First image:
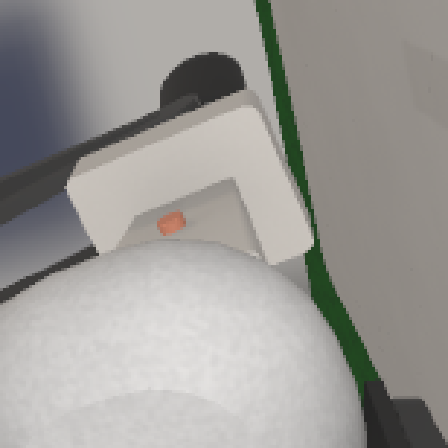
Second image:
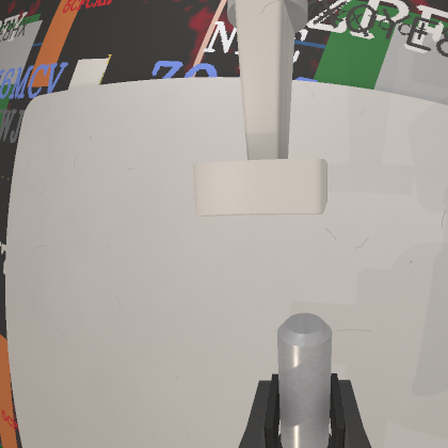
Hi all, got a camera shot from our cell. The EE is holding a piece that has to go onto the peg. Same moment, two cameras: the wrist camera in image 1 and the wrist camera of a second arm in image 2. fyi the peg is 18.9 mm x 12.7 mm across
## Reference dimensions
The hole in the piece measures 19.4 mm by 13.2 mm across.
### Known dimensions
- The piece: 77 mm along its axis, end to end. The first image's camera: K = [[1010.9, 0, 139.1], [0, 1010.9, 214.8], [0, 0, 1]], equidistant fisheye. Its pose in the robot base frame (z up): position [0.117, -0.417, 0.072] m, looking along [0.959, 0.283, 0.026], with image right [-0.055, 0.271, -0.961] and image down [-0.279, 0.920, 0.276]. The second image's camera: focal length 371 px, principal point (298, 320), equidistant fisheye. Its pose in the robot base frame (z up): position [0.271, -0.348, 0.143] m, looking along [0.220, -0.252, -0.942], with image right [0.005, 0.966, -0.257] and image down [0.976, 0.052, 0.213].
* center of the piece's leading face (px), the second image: (270, 207)
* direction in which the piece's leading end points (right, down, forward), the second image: [0.01, 0.92, 0.39]
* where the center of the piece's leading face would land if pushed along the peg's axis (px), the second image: (273, 322)
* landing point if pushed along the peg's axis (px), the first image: (191, 147)
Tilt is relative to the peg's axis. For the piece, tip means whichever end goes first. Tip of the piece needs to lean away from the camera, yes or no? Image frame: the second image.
No
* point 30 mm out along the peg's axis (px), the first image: (217, 238)
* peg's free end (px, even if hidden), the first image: (211, 180)
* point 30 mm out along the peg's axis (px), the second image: (303, 188)
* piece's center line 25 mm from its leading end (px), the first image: (184, 257)
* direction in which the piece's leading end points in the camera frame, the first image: [0.10, -0.36, 0.93]
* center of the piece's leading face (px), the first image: (193, 192)
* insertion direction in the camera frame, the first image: [0.04, -0.33, 0.94]
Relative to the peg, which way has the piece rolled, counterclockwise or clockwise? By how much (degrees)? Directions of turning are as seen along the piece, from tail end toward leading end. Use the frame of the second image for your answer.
5° clockwise
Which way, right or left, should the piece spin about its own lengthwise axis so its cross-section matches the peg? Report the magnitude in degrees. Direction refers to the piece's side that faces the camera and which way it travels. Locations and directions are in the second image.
5° right
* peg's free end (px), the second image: (304, 322)
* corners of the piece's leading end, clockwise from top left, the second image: (192, 217), (235, 202), (327, 201), (323, 214)
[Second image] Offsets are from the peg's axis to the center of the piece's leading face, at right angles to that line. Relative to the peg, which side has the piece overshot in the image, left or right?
Left
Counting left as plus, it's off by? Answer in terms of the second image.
7.1 mm
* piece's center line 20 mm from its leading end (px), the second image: (268, 115)
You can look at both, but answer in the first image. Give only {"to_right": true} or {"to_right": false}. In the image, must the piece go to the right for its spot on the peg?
{"to_right": true}
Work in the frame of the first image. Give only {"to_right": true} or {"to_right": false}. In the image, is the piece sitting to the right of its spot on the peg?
{"to_right": false}
